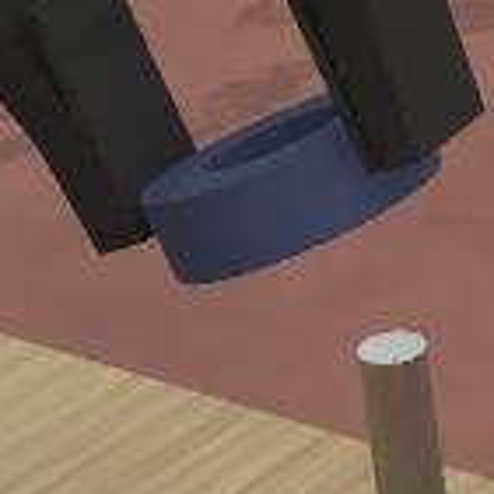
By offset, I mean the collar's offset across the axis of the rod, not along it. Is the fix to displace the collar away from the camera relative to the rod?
Yes
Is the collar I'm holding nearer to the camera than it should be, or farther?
It's nearer than it should be.
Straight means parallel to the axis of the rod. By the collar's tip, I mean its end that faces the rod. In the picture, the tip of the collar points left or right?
right
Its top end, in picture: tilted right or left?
left
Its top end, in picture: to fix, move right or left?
right
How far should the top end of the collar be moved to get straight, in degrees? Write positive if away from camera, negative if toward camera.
-13.2°
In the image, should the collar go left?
No
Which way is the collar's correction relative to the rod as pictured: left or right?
Right
